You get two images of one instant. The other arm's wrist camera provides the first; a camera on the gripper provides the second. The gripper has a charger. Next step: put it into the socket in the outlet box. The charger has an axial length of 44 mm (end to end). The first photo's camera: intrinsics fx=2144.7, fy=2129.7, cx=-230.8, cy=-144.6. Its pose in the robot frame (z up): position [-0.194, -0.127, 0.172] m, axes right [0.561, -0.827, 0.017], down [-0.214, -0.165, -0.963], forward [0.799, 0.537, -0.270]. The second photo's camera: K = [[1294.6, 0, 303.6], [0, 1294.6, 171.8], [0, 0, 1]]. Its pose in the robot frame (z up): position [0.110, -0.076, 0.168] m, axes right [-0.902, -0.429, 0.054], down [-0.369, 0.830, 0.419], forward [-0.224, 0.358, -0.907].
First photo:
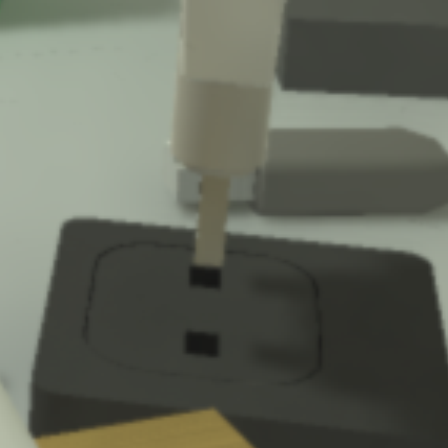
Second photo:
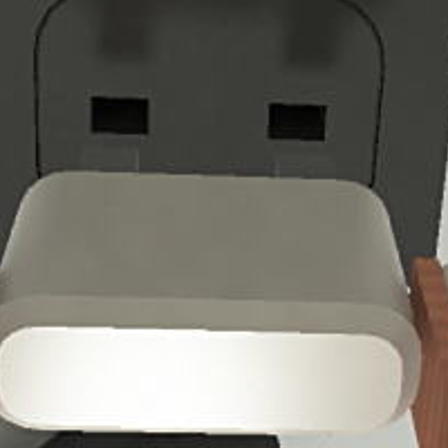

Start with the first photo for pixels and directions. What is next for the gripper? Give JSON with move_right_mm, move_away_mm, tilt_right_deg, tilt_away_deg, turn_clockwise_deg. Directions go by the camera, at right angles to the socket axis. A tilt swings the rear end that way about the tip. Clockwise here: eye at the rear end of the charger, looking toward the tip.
{"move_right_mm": 0.0, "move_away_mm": 0.0, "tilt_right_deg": 0, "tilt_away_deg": 0, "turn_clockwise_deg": 0}
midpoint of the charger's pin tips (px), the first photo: [210, 226]
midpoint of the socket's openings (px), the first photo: [203, 309]
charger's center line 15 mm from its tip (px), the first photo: [217, 134]
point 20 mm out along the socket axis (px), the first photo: [213, 188]
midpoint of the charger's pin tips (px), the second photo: [207, 165]
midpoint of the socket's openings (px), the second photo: [209, 119]
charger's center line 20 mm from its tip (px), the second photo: [205, 246]
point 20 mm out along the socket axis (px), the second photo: [206, 188]
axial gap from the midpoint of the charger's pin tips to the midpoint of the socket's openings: 14 mm
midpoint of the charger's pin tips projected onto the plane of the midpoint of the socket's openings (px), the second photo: [209, 119]
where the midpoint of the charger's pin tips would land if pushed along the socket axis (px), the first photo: [203, 309]
